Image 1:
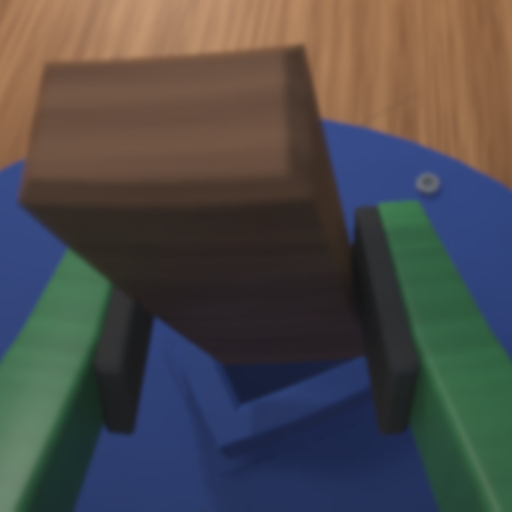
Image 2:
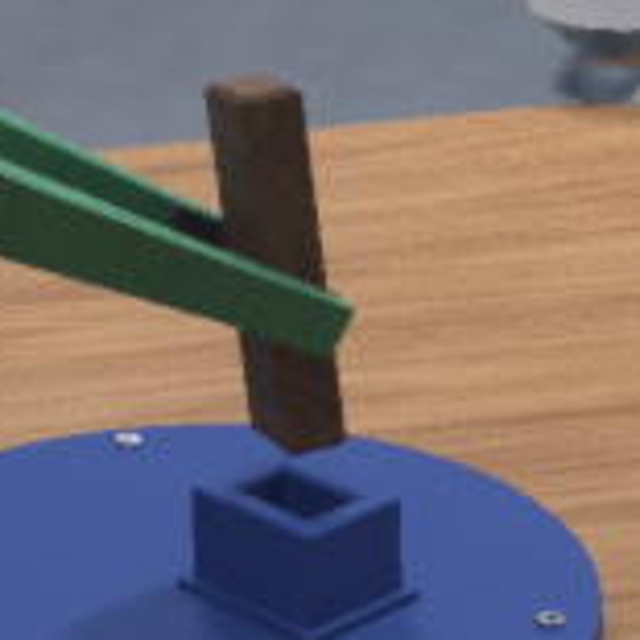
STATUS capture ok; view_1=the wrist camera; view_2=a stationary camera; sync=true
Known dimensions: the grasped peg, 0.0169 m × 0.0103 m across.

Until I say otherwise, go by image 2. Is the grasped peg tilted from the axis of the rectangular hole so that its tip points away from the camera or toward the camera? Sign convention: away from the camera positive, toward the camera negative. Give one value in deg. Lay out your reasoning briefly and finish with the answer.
If it were straight, the grasped peg would be seen about 66° from end-on
It's seen about 72° from end-on
Its back end leans 72 - 66 = 6° away from the camera, so its tip points toward the camera
=> -6

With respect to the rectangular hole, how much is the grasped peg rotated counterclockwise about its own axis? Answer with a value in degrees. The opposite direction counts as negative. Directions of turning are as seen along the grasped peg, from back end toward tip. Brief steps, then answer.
Across its tip, its midline runs from (275, 445) to (322, 434)
Matched to the rectangular hole, that would run from (281, 447) to (316, 432)
So it's rolled about 23° clockwise
=> -23

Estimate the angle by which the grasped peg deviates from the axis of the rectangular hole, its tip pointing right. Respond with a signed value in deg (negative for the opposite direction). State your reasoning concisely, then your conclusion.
Tip at (299, 439)
50 mm back along its center line: (259, 141)
If it were straight, that would be at (292, 147)
The difference has a component of 33.4 px left
At about 6.4 px/mm, that's 33.4 / 6.4 = 5.2 mm
Its back end leans asin(5.2 / 50) = 6° that way, so its tip points right
=> 6

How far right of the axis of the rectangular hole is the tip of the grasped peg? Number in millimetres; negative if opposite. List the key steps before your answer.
Tip at (299, 439), rectangular hole at (295, 491)
Gap along the axis ≈ 9.5 mm
Pushed straight in, it lands at (300, 493)
Its miss has a component of 5.0 px right
Scale that way ≈ 6.14 px/mm
Offset = 5.0 / 6.14 = 0.8 mm
=> 0.8

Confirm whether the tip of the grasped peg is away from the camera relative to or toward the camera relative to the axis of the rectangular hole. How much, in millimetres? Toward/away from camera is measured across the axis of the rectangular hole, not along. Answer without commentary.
toward, 0.8 mm
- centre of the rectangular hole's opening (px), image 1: (286, 346)
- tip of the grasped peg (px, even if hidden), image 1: (293, 326)
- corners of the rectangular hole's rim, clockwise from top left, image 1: (208, 336), (328, 290), (364, 353), (240, 404)
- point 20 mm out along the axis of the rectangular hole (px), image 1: (285, 307)
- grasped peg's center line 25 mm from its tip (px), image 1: (259, 276)
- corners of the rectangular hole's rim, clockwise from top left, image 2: (233, 485), (281, 465), (357, 496), (308, 517)
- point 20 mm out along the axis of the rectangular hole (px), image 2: (292, 378)
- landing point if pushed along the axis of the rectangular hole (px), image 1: (293, 343)

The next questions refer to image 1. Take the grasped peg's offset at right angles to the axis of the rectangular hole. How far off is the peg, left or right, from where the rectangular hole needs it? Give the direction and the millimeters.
1.0 mm right

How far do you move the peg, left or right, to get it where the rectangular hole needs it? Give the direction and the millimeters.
1.0 mm left
